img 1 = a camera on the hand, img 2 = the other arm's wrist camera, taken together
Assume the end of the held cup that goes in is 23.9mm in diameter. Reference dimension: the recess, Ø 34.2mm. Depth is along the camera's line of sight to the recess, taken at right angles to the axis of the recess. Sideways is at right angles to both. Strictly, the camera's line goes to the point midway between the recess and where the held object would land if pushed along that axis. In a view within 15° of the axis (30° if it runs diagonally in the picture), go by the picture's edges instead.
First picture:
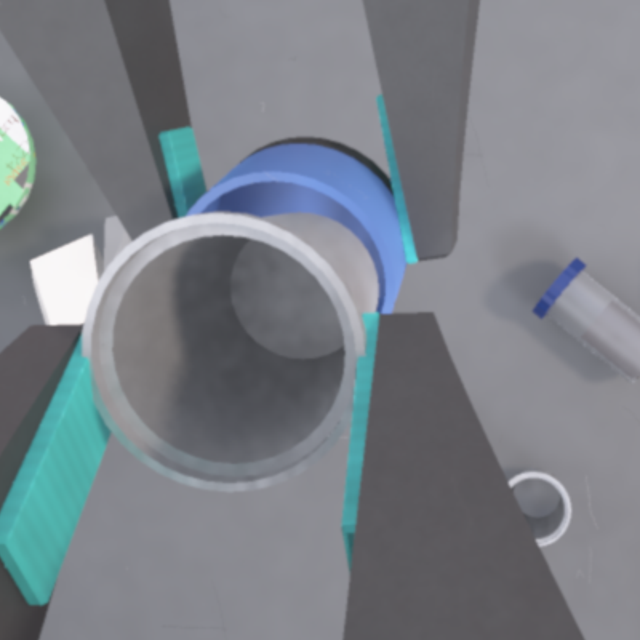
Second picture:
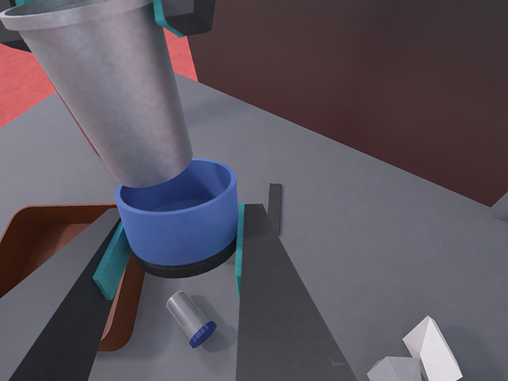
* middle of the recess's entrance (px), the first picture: [282, 281]
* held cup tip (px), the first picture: [302, 288]
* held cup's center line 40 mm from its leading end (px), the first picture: [227, 352]
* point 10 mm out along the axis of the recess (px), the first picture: [266, 306]
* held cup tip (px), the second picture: [153, 161]
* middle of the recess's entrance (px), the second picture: [177, 181]
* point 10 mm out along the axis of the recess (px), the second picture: [171, 152]
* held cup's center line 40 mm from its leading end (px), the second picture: [88, 6]
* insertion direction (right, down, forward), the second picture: [0.04, 0.87, 0.49]
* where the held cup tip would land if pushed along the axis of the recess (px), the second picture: [159, 184]
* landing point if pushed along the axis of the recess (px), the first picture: [313, 269]

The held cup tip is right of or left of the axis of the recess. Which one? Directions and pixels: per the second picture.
left

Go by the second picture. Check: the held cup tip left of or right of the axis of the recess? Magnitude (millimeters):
left, 6 mm

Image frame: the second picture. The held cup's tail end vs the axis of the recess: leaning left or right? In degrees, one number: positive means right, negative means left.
-8

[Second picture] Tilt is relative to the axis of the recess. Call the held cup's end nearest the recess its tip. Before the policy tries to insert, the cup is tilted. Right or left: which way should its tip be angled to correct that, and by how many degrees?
Left, 8 degrees

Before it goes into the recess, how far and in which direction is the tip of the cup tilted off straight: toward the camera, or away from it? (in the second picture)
11° away from the camera

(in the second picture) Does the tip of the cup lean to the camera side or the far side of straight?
It leans to the far side, by 11°.
